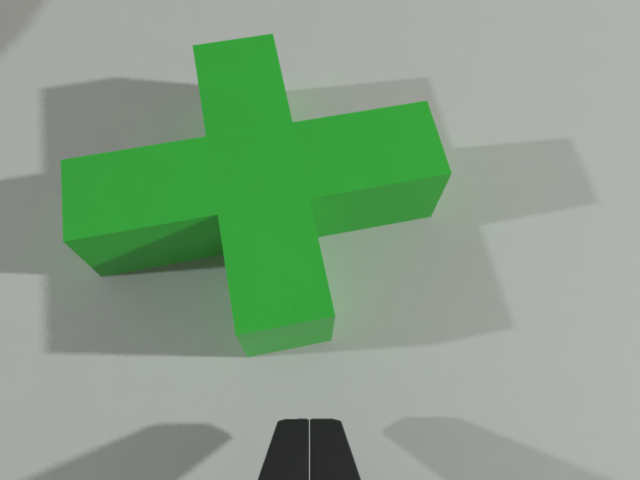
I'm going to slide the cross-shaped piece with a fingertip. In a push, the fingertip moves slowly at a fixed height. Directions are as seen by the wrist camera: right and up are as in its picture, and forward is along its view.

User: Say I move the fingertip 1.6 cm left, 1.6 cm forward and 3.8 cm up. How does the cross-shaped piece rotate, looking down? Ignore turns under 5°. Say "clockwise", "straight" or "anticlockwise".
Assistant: clockwise
